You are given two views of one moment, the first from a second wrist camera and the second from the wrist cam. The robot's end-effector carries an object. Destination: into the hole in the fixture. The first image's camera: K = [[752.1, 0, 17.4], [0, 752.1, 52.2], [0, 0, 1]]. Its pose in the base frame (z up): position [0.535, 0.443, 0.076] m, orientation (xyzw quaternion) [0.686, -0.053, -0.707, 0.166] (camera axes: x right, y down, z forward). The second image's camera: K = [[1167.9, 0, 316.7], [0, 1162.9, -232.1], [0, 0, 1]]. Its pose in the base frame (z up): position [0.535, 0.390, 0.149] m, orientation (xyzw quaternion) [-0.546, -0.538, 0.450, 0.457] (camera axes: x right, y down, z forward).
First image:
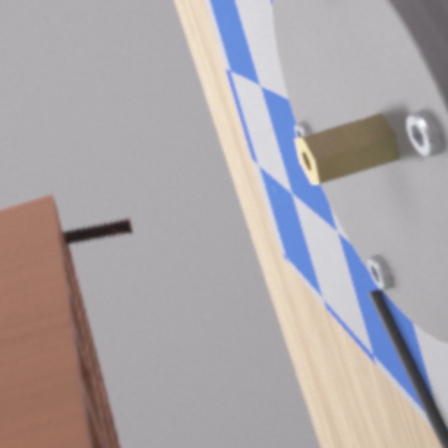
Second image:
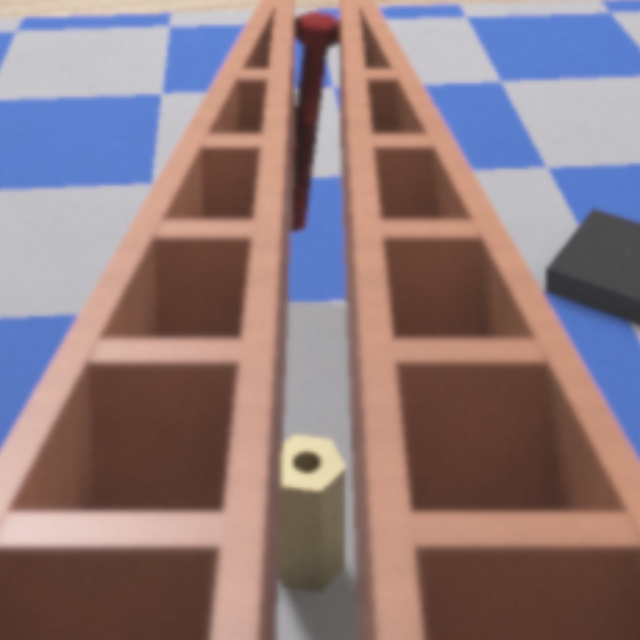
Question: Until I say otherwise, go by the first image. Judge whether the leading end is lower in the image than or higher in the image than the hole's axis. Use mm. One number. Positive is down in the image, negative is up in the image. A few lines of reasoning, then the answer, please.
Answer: Leading end at [131, 225], hole at [306, 161]
Gap along the axis ≈ 32.3 mm
Pushed straight in, it lands at [311, 171]
Its miss has a component of 11.1 px down in the image
Scale that way ≈ 6.0 px/mm
Offset = 11.1 / 6.0 = 1.8 mm
Answer: 1.8

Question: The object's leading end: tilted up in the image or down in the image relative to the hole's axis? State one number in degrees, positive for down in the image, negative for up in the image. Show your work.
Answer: Leading end at [131, 225]
10 mm back along its center line: [74, 236]
If it were straight, that would be at [76, 242]
The difference has a component of 6.2 px up in the image
At about 5.91 px/mm, that's 6.2 / 5.91 = 1.0 mm
Its rear end leans asin(1.0 / 10) = 6° that way, so its leading end points down in the image
Answer: 6
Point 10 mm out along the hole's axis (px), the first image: [250, 178]
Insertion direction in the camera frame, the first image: [0.95, -0.30, -0.05]
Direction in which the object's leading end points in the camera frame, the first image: [0.98, -0.19, -0.03]
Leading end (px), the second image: [293, 225]
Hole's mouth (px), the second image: [306, 462]
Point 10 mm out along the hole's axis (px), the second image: [306, 389]
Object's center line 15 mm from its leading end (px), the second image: [308, 105]
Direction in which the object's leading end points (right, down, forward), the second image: [-0.12, 0.98, 0.18]
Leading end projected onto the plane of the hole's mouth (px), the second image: [294, 469]

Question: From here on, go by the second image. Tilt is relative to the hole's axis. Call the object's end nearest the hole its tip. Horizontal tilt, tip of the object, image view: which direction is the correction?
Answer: Right

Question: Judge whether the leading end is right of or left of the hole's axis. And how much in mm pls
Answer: 1.5 mm left

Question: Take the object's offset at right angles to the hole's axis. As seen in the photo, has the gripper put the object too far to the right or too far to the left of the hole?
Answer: It has put it too far to the left.
